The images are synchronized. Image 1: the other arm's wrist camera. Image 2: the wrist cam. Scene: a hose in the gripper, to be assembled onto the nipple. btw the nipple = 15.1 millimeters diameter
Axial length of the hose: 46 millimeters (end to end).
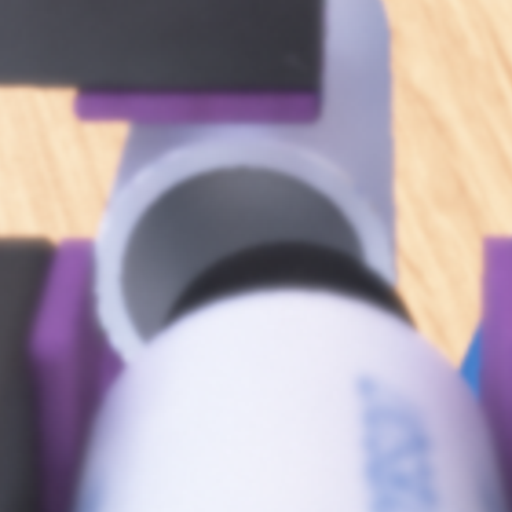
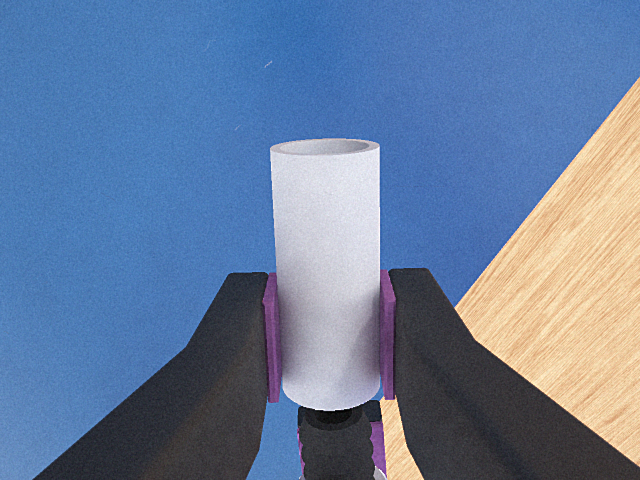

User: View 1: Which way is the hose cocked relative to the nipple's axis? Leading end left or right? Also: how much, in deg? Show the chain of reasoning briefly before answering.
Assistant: Leading end at (244, 281)
20 mm back along its center line: (258, 161)
If it were straight, that would be at (249, 178)
The difference has a component of 9.6 px right
At about 14.26 px/mm, that's 9.6 / 14.26 = 0.7 mm
Its tail end leans asin(0.7 / 20) = 2° that way, so its leading end points left
Answer: left, 2°
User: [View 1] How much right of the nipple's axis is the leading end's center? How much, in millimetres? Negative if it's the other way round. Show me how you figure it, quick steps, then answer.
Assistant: Leading end at (244, 281), nipple at (289, 336)
Gap along the axis ≈ 8.4 mm
Pushed straight on, it lands at (242, 333)
Its miss has a component of 47.7 px left
Scale that way ≈ 17.12 px/mm
Offset = 47.7 / 17.12 = 2.8 mm
Answer: -2.8
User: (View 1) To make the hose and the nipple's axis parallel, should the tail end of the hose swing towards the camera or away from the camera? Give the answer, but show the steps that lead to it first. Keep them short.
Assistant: Leading end at (244, 281)
20 mm back along its center line: (258, 161)
If it were straight, that would be at (249, 178)
The difference has a component of 17.1 px towards the camera
At about 13.53 px/mm, that's 17.1 / 13.53 = 1.3 mm
Its tail end leans asin(1.3 / 20) = 4° that way, so its leading end points away from the camera
Answer: away
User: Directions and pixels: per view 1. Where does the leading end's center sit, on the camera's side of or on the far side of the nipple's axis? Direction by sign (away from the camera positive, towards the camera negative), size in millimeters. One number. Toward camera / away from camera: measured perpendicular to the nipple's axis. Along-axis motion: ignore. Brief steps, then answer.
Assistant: View 1: leading end at (244, 281), nipple at (289, 336)
View 2: leading end at (331, 384), nipple at (333, 412)
Let g be the gap along the axis, d the offset away from view 1's camera, and s the offset to the right in view 1
s ≈ -2.8 mm
In view 1 it looks 3.4 mm out along the axis: 0.38 g - 0.92 d - 0.02 s = 3.4
In view 2 it looks 5.4 mm out along the axis: 0.82 g + 0.01 d + 0.57 s = 5.4
Solving: g = 8.5 mm, d = -0.1 mm
Answer: -0.1
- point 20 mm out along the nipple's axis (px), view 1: (288, 221)
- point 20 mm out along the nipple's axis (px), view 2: (324, 324)
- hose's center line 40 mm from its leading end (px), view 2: (325, 182)
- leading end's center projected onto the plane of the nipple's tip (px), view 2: (334, 420)
